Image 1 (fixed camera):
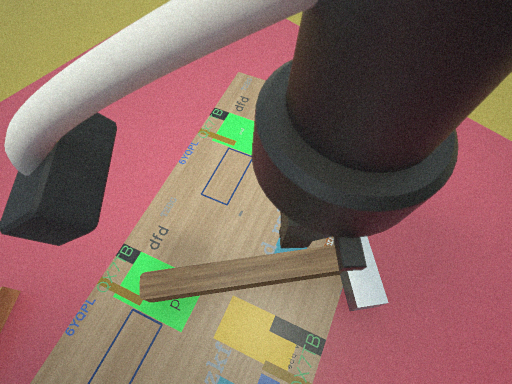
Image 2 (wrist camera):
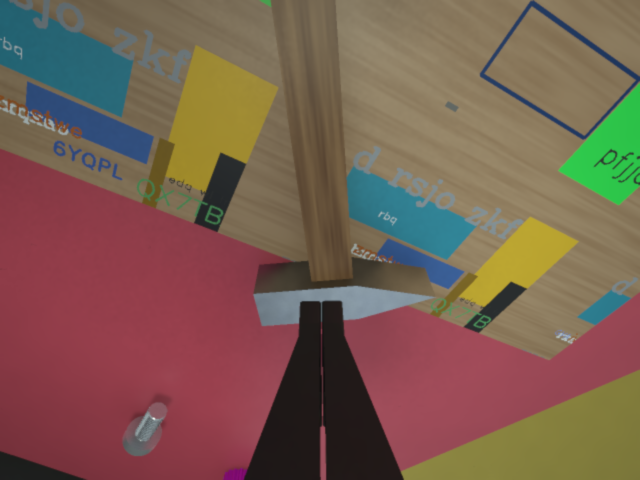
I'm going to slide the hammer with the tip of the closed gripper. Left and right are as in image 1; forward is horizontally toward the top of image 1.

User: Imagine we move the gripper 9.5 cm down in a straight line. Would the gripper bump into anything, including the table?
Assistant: Yes
